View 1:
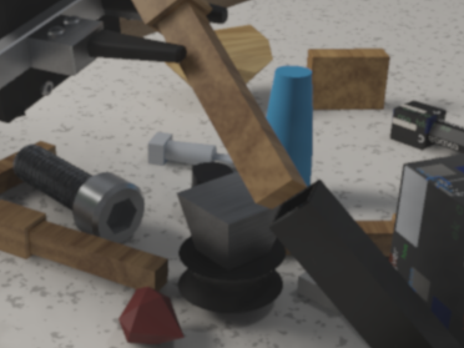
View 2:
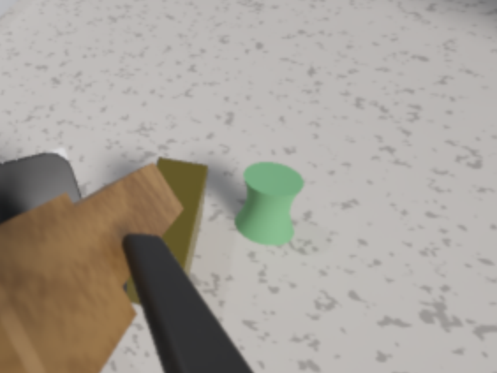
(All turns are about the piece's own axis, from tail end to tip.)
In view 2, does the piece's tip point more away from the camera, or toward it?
Away
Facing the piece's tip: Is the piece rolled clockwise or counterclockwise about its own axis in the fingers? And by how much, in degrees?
Clockwise, 32°
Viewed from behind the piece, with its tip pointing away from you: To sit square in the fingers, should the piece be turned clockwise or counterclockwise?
Clockwise
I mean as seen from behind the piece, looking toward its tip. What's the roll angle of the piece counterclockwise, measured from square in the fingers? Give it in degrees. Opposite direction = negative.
+32
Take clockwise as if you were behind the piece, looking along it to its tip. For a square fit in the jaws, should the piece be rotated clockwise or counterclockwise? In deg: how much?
Clockwise, 32°
